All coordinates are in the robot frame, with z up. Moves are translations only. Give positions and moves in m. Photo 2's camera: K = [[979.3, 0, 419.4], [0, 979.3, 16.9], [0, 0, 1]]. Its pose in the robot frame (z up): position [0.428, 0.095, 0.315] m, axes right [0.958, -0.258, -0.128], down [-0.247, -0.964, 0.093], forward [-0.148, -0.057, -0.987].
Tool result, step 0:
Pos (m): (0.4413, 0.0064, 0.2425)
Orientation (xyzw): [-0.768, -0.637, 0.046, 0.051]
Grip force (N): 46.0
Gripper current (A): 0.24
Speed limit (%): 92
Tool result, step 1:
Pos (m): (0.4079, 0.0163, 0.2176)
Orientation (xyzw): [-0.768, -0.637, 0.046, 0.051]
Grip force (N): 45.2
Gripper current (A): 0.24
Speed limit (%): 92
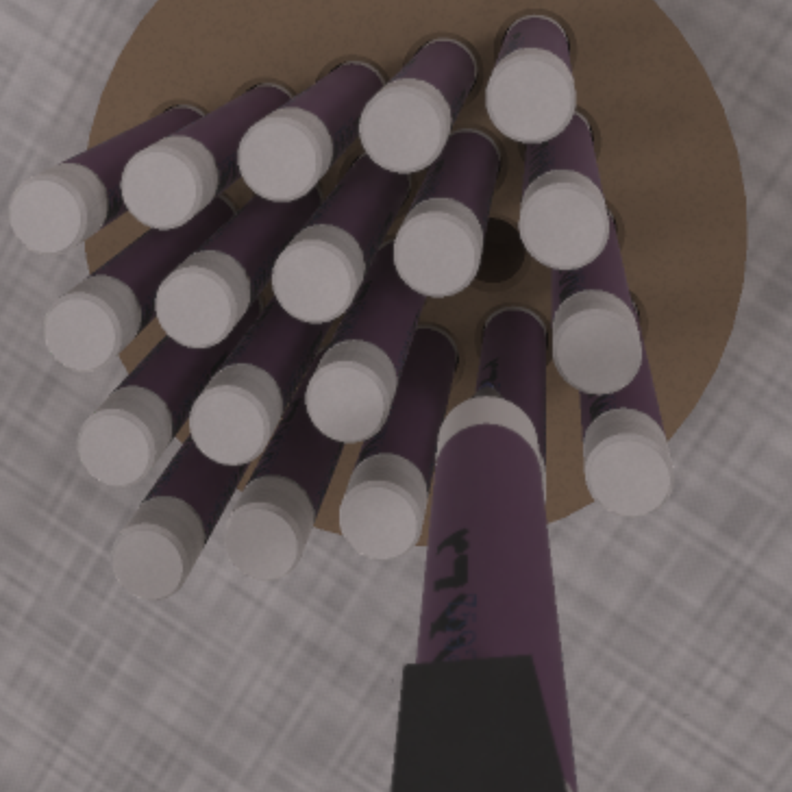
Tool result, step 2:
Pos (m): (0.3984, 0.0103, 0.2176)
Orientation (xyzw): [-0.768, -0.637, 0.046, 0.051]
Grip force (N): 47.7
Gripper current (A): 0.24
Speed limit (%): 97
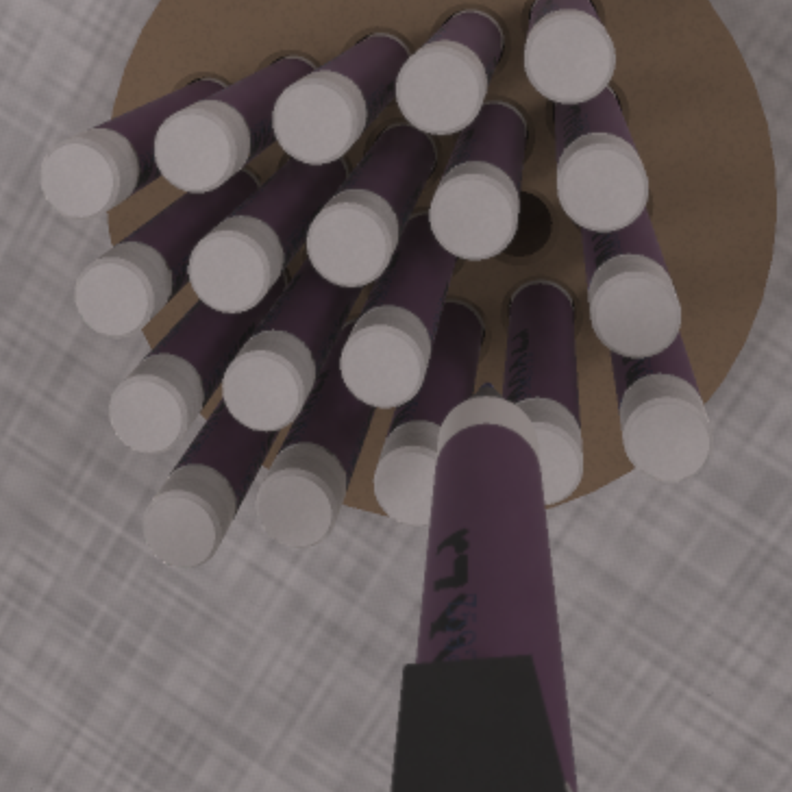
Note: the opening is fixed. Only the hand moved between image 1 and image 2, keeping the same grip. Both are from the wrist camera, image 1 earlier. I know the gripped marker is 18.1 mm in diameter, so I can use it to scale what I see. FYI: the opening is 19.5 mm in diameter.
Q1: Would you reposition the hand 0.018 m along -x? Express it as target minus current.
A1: (-0.0180, 0.0000, 0.0000)
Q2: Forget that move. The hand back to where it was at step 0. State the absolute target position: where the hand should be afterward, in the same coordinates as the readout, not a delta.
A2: (0.4413, 0.0064, 0.2425)
